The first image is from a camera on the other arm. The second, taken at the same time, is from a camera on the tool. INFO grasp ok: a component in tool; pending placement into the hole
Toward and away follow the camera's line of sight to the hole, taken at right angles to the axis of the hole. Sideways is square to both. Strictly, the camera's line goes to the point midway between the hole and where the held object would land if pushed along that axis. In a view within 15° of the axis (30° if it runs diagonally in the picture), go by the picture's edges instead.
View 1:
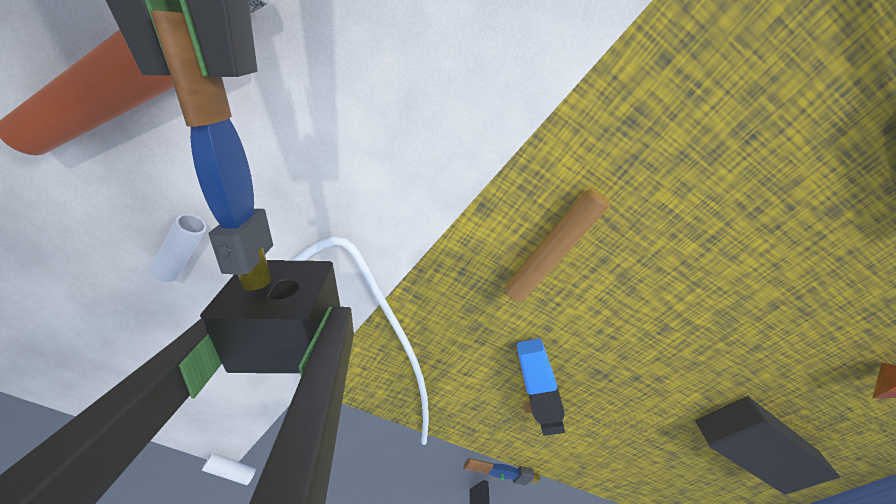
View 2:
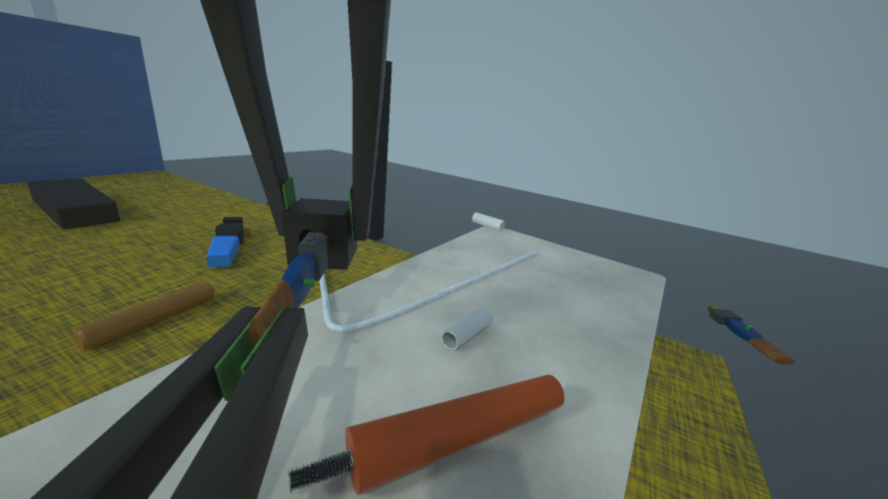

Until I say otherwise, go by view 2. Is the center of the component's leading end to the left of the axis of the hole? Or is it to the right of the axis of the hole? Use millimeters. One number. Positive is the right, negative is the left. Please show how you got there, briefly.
Tip at [323, 242], hole at [309, 239]
Gap along the axis ≈ 2.2 mm
Pushed straight in, it lands at [324, 240]
Its miss has a component of 15.4 px to the right
Scale that way ≈ 2.11 px/mm
Offset = 15.4 / 2.11 = 7.3 mm
Answer: 7.3

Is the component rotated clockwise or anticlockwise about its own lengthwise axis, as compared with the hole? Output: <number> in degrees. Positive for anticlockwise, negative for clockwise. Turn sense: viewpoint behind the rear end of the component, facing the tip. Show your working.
Across its tip, its midline runs from [316, 241] to [330, 242]
Matched to the hole, that would run from [316, 241] to [330, 242]
So it's rolled about 0°
Answer: 0

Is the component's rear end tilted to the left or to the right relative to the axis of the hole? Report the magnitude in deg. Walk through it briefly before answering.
Tip at [323, 242]
50 mm back along its center line: [282, 304]
If it were straight, that would be at [282, 298]
The difference has a component of 1.6 px to the left
At about 2.92 px/mm, that's 1.6 / 2.92 = 0.5 mm
Its rear end leans asin(0.5 / 50) = 1° that way, so its tip points to the right
Answer: left, 1°

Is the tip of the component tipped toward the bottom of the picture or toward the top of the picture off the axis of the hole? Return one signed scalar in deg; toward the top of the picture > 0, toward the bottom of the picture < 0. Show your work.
Tip at [323, 242]
50 mm back along its center line: [282, 304]
If it were straight, that would be at [282, 298]
The difference has a component of 6.3 px toward the bottom of the picture
At about 2.51 px/mm, that's 6.3 / 2.51 = 2.5 mm
Its rear end leans asin(2.5 / 50) = 3° that way, so its tip points toward the top of the picture
Answer: 3
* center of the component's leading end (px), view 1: [256, 282]
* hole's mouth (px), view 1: [282, 289]
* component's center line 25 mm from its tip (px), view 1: [234, 205]
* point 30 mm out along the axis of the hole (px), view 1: [256, 198]
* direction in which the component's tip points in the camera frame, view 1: [-0.03, 0.87, 0.49]
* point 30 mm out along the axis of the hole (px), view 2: [285, 267]
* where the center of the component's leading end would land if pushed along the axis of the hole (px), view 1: [257, 288]
